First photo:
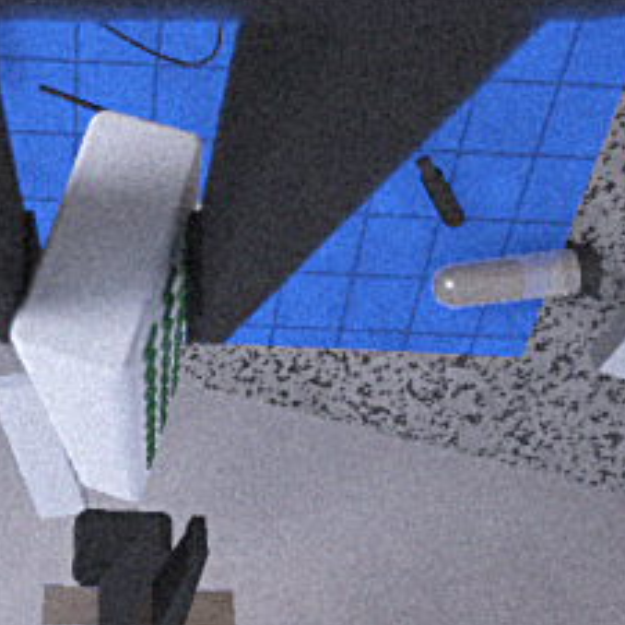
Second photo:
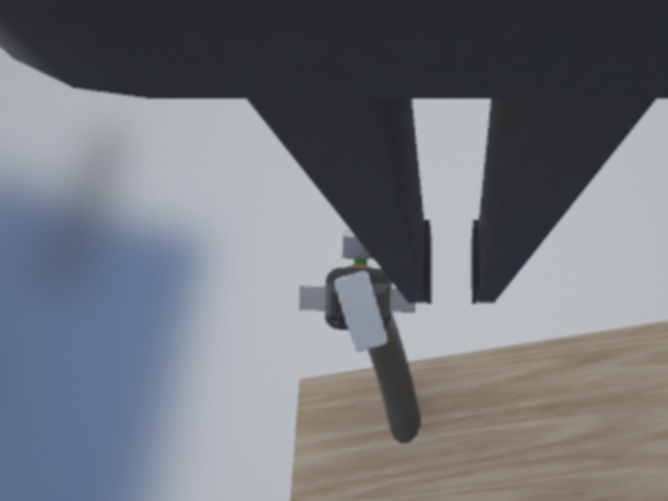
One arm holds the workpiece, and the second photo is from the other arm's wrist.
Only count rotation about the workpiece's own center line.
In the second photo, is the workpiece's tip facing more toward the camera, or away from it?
toward
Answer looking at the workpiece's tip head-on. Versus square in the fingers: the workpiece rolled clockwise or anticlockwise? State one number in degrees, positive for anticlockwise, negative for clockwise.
18
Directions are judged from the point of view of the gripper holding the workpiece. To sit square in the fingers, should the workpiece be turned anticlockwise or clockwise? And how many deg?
18° anticlockwise
